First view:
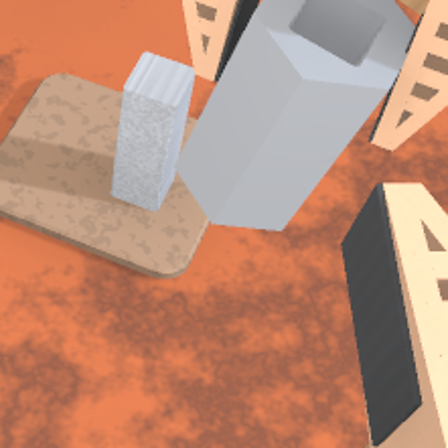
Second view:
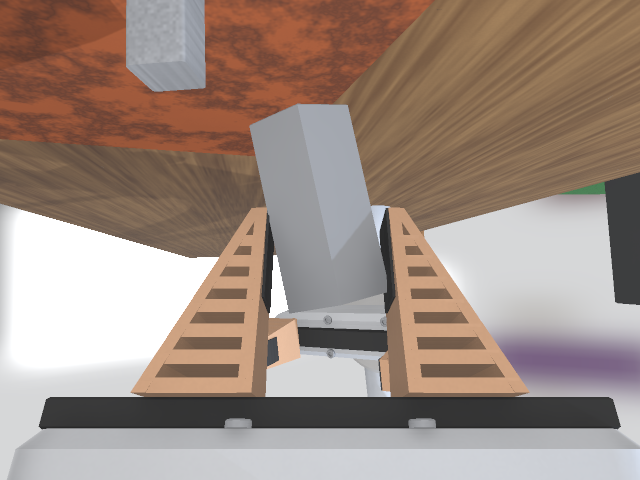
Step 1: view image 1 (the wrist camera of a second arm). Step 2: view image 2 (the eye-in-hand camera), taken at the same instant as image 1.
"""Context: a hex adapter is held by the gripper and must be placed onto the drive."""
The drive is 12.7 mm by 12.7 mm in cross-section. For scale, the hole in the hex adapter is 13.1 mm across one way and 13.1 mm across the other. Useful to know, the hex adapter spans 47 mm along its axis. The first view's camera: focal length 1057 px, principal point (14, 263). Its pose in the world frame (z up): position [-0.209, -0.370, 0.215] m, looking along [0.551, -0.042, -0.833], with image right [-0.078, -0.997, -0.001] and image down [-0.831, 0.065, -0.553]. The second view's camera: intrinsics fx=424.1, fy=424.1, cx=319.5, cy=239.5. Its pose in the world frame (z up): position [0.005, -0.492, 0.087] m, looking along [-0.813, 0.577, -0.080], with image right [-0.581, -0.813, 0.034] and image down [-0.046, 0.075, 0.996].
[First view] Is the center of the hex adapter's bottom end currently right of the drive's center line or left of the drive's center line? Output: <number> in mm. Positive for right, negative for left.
21.0

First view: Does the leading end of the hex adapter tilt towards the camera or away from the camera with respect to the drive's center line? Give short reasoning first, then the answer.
Leading end at (242, 175)
30 mm back along its center line: (298, 85)
If it were straight, that would be at (272, 70)
The difference has a component of 8.2 px towards the camera
At about 4.07 px/mm, that's 8.2 / 4.07 = 2.0 mm
Its tail end leans asin(2.0 / 30) = 4° that way, so its leading end points away from the camera
Final answer: away

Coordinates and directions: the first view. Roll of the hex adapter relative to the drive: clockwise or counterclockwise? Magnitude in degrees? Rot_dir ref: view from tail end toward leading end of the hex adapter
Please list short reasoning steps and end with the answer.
Across its leading end, its midline runs from (189, 143) to (295, 206)
Matched to the drive, that would run from (187, 147) to (297, 202)
So it's rolled about 5° clockwise
Final answer: clockwise, 5°

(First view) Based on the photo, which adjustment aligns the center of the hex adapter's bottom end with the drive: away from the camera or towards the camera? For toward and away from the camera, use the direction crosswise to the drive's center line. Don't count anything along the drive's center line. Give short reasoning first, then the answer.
The first view: leading end at (242, 175), drive at (160, 78)
The second view: leading end at (299, 124), drive at (168, 77)
Let g be the gap along the axis, d the offset away from the first view's camera, and s the offset to the right in the first view
s ≈ 21.0 mm
In the first view it looks -16.7 mm out along the axis: 0.7 g + 0.72 d - 0.05 s = -16.7
In the second view it looks 7.7 mm out along the axis: 0.91 g - 0.34 d - 0.25 s = 7.7
Solving: g = 4.5 mm, d = -26.1 mm
Final answer: away
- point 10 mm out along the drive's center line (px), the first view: (165, 45)
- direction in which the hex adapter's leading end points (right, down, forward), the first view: [-0.14, 0.45, 0.88]
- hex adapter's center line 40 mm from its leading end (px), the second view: (332, 273)
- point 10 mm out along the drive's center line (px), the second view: (168, 122)
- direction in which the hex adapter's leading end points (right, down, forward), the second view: [-0.21, -0.97, 0.06]
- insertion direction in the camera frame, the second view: [-0.03, -1.00, 0.08]
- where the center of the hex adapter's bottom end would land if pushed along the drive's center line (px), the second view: (299, 107)
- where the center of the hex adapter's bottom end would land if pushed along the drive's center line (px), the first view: (238, 188)
